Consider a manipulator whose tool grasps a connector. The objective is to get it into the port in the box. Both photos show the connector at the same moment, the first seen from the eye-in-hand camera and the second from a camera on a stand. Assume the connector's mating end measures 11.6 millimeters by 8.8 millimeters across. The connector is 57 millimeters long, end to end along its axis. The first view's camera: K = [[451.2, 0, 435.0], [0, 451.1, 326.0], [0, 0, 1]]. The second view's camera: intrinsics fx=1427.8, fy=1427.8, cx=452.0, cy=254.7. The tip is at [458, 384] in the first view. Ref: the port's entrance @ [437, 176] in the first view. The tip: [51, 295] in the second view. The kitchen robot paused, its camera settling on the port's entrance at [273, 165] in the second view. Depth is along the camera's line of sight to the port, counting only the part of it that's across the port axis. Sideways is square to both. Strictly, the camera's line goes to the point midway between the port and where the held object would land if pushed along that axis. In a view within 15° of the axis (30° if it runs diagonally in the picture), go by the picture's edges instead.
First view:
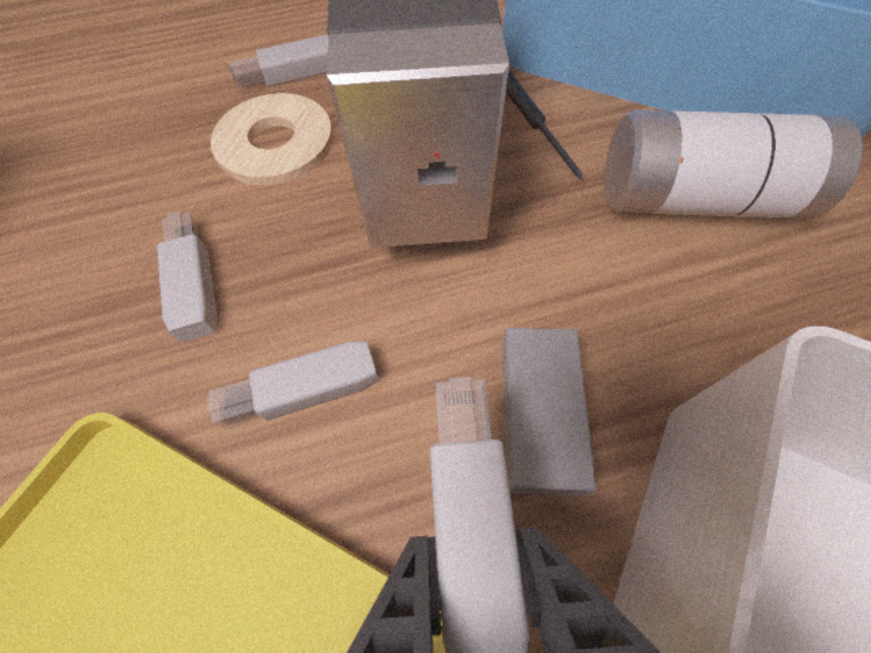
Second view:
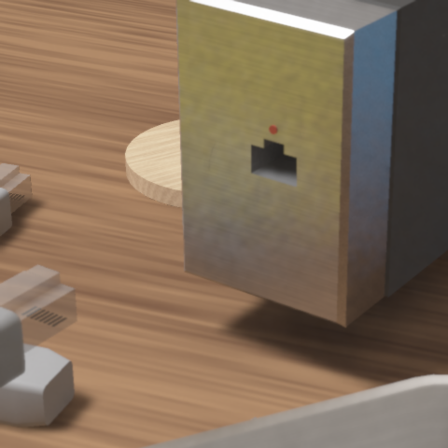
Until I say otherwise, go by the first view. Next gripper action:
It's lined up and straight, so slide it straight in.
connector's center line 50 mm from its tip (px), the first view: [484, 630]
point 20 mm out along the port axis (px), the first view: [442, 226]
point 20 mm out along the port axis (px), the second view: [217, 198]
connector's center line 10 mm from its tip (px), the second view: [11, 318]
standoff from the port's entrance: 69 mm
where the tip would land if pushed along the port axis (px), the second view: [273, 165]
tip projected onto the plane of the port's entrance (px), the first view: [437, 176]
